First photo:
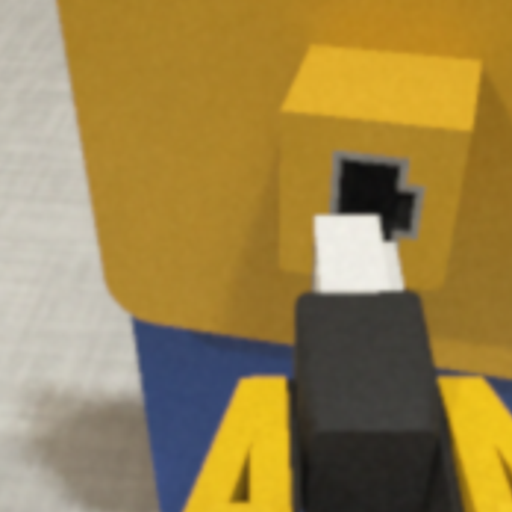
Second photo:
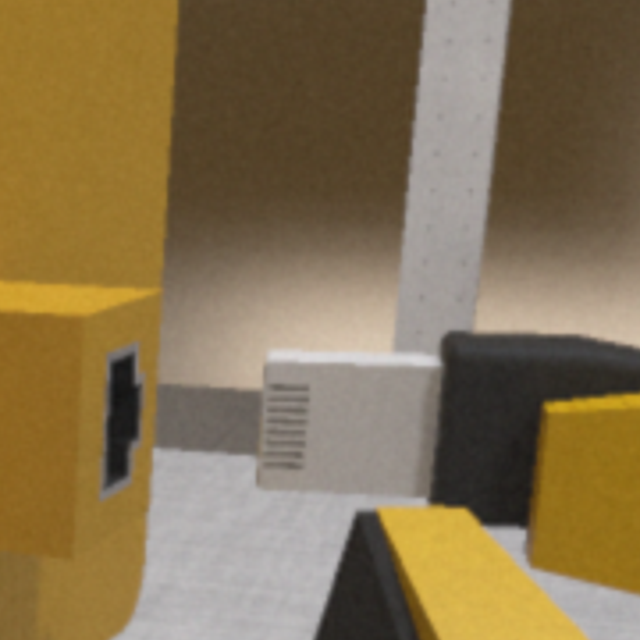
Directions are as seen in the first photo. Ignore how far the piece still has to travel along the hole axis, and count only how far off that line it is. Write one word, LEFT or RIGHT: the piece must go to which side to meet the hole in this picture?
RIGHT
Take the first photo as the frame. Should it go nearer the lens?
No
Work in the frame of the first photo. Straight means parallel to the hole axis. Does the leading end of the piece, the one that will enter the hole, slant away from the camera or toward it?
away
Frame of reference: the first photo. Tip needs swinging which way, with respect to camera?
Toward the camera.
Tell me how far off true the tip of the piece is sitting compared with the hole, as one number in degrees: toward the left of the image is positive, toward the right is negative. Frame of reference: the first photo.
13°
